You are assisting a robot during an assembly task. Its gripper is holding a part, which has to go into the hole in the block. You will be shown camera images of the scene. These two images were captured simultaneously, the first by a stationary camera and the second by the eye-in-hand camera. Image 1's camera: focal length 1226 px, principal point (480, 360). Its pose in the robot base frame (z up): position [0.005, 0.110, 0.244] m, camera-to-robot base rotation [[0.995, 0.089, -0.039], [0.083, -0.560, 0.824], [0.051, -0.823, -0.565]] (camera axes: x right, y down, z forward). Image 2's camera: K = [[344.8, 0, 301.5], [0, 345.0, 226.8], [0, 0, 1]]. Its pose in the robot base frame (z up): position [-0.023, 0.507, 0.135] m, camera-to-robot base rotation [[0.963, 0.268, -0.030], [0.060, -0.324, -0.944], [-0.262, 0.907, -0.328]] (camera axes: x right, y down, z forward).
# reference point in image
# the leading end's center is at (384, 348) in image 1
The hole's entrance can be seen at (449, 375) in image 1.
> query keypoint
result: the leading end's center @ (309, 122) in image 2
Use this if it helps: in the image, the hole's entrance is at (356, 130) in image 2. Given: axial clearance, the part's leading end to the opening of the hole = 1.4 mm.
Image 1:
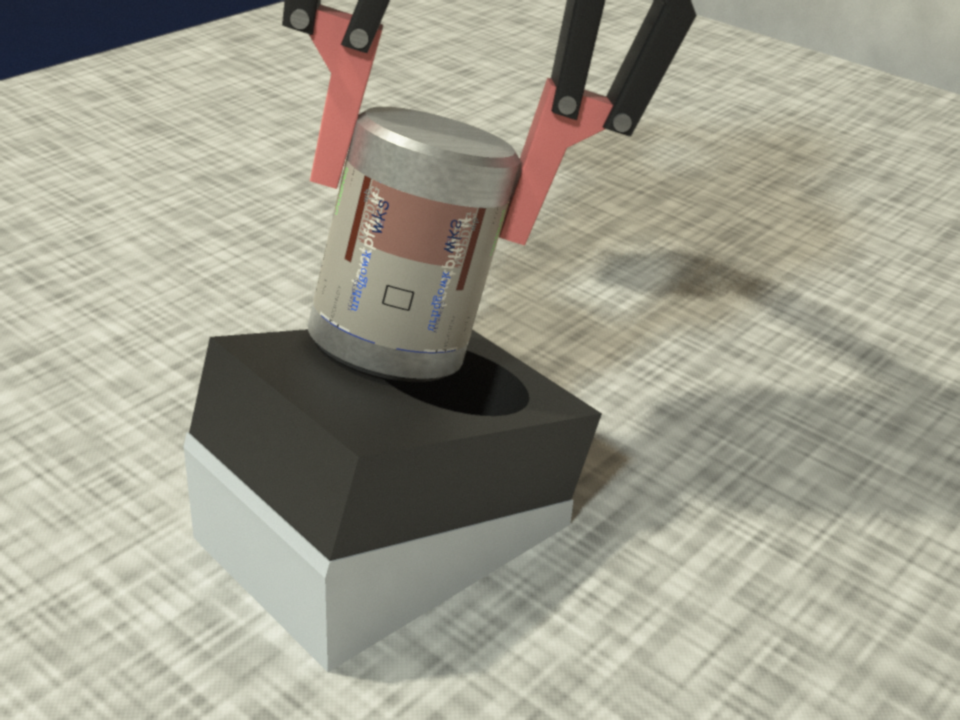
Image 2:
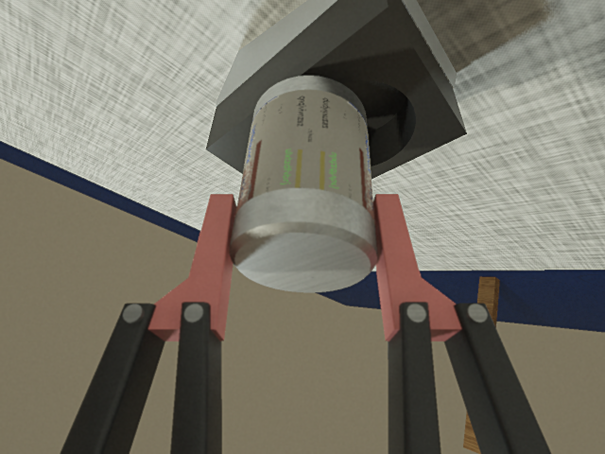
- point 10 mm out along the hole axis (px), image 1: (459, 343)
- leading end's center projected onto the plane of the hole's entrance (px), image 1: (382, 352)
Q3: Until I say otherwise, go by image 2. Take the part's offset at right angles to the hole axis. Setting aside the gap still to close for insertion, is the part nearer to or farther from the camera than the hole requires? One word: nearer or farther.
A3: nearer
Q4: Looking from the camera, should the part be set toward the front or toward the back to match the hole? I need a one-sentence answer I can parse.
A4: It should be set toward the back.
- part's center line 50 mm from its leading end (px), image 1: (428, 178)
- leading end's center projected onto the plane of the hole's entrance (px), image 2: (309, 120)
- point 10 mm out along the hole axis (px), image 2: (358, 148)
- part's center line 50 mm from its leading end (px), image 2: (304, 230)
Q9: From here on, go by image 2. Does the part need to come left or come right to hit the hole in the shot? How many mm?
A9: Right, 18.8 mm
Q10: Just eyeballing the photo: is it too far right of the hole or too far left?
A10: It's too far left.
